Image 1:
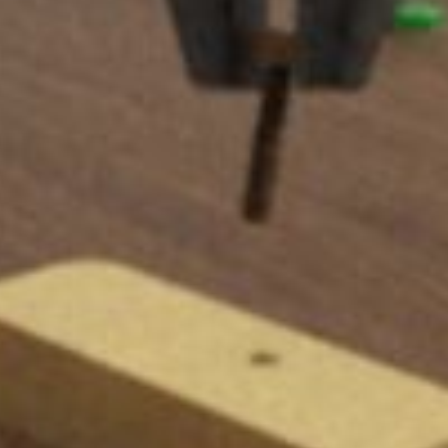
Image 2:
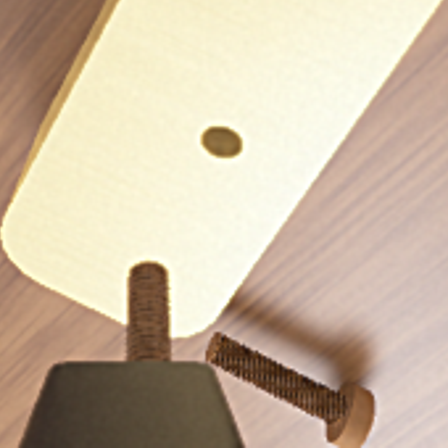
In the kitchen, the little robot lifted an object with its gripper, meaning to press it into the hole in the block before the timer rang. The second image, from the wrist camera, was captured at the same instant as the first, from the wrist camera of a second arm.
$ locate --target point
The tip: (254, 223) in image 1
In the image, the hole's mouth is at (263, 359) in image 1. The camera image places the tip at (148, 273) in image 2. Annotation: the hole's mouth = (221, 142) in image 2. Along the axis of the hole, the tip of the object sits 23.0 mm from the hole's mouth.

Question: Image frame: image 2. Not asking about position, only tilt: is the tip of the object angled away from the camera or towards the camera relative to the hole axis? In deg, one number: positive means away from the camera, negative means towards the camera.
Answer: -1
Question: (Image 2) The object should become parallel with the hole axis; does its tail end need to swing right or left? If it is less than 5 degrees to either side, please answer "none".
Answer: Left
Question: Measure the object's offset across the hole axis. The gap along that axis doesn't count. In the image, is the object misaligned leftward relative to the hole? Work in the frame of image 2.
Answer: Yes
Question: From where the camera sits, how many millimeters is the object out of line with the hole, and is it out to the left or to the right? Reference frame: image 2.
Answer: 5.0 mm, to the left
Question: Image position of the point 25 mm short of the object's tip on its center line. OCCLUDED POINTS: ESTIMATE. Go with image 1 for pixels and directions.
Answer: (284, 45)
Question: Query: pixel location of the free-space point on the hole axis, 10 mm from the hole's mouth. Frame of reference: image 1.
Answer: (266, 297)
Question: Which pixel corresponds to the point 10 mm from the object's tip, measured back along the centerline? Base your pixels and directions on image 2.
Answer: (148, 354)
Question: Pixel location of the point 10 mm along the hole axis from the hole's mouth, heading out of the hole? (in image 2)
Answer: (209, 200)
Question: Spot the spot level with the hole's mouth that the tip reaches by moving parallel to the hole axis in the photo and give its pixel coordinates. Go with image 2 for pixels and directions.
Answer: (184, 130)
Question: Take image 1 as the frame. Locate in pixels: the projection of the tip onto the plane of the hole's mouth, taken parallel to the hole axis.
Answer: (246, 368)
